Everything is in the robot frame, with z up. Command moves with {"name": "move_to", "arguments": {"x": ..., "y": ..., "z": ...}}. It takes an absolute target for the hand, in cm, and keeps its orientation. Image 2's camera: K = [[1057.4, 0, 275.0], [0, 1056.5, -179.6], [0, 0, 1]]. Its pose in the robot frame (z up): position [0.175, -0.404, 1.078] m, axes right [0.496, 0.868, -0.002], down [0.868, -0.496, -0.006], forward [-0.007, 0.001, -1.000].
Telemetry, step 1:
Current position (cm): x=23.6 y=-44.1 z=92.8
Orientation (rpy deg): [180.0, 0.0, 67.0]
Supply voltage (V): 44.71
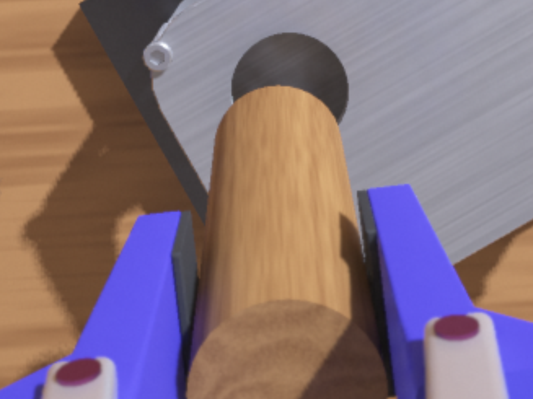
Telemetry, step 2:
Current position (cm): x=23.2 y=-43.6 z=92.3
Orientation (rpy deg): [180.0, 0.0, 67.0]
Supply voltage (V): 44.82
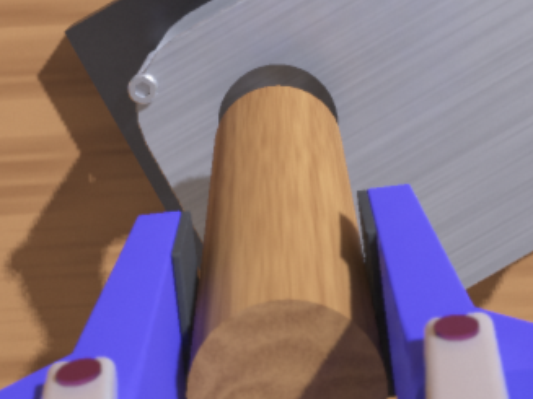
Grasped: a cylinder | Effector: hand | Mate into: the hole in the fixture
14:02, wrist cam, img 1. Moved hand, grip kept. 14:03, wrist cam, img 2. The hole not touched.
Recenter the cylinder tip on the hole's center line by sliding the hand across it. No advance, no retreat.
{"name": "move_to", "arguments": {"x": 23.2, "y": -43.6, "z": 92.3}}
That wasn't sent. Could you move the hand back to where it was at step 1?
{"name": "move_to", "arguments": {"x": 23.6, "y": -44.1, "z": 92.8}}
